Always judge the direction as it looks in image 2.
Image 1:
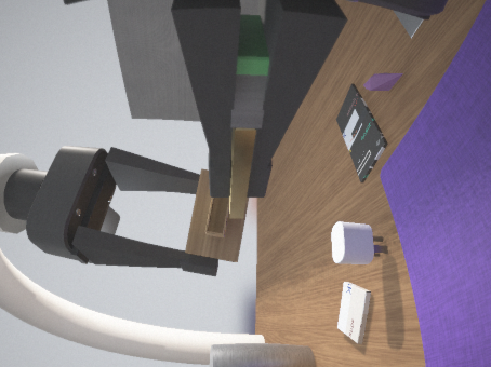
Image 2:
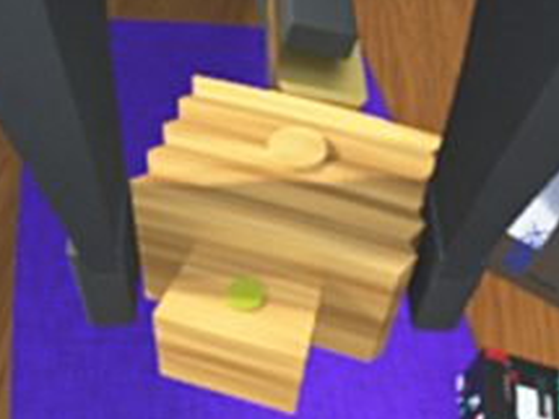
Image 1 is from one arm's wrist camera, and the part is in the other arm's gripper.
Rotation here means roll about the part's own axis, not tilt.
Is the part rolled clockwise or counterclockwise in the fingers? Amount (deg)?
0 deg
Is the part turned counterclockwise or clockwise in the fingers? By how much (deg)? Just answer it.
0 deg
